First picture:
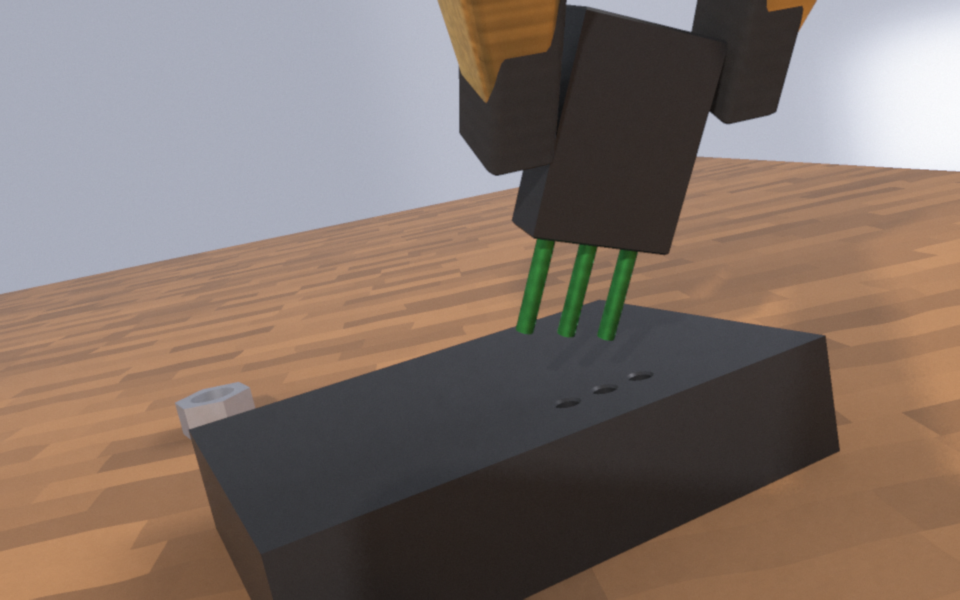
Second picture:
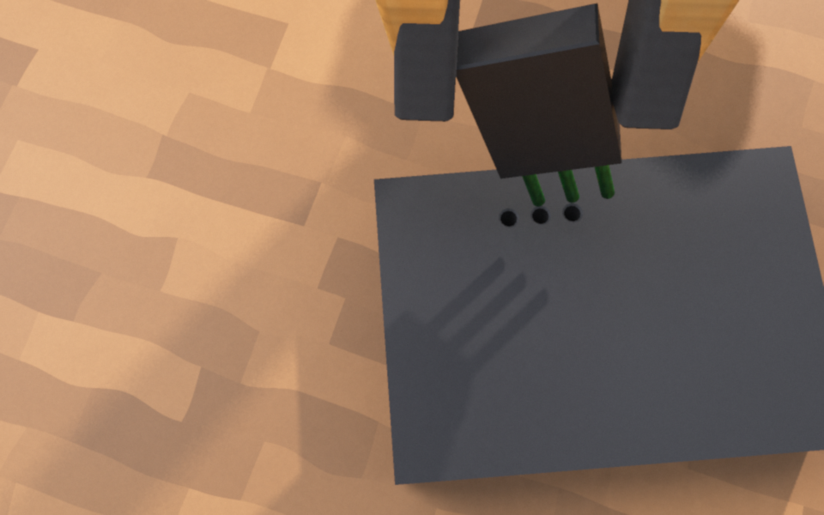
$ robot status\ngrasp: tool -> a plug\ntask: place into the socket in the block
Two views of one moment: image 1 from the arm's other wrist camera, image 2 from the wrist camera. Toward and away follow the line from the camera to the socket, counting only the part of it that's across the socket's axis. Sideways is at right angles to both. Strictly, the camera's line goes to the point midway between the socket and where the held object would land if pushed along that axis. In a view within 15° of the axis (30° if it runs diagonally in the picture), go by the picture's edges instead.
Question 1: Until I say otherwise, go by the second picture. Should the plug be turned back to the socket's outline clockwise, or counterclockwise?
counterclockwise
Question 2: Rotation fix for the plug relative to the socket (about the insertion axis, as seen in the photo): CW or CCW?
CCW
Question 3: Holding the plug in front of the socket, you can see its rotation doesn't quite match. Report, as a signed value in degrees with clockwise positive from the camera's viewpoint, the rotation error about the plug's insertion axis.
+7 degrees
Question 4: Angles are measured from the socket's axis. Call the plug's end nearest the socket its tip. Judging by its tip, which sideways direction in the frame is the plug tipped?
Right
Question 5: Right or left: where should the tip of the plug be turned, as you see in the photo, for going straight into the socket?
left
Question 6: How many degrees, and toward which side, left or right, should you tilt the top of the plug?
24 degrees, right
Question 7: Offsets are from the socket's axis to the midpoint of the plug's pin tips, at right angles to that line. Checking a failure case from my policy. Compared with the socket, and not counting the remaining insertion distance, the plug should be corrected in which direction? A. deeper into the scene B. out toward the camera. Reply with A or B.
B
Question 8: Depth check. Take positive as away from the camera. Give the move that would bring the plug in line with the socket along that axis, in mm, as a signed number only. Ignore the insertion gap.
-2.0
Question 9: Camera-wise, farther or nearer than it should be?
Farther
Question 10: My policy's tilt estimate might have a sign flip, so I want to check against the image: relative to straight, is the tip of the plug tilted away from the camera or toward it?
The tip is tilted toward the camera.
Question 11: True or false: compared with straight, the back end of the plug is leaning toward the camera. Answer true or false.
false
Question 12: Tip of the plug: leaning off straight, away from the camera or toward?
Toward
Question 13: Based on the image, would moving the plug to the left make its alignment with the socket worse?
No
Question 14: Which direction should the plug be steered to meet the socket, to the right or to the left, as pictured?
It should be steered to the left.
